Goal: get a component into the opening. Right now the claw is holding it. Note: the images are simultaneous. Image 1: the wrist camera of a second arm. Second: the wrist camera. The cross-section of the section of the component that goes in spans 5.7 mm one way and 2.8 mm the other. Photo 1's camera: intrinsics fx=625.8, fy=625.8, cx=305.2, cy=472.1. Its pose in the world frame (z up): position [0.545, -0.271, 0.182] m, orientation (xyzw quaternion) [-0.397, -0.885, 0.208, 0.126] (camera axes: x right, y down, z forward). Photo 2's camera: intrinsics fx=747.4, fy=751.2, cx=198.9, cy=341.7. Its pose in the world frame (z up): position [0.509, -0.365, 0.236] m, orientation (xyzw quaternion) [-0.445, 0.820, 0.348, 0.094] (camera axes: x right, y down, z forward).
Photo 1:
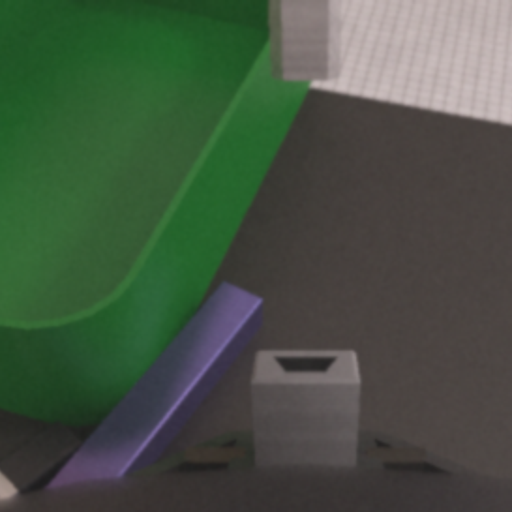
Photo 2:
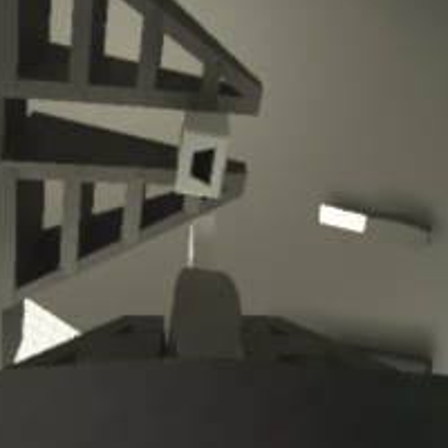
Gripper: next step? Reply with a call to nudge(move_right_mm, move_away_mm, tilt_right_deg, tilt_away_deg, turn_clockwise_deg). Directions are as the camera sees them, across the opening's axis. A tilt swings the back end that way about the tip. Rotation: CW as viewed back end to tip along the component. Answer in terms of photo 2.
nudge(0.2, 0.0, 0, 0, 0)
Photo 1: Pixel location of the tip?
[305, 79]
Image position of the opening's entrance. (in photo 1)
[305, 363]
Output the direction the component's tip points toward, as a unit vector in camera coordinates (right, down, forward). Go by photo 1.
[0.00, 0.82, 0.57]
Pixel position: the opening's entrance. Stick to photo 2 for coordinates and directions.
[202, 165]
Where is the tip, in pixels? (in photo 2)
[201, 231]
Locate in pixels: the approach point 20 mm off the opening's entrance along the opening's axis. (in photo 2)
[202, 216]
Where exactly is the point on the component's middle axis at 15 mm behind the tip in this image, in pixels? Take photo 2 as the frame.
[201, 285]
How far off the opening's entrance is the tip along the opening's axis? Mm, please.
24.9 mm
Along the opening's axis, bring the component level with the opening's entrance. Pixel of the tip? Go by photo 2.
[201, 165]
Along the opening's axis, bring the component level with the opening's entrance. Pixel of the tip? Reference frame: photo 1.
[305, 364]
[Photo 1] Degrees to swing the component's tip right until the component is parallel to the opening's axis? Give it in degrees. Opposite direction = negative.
0
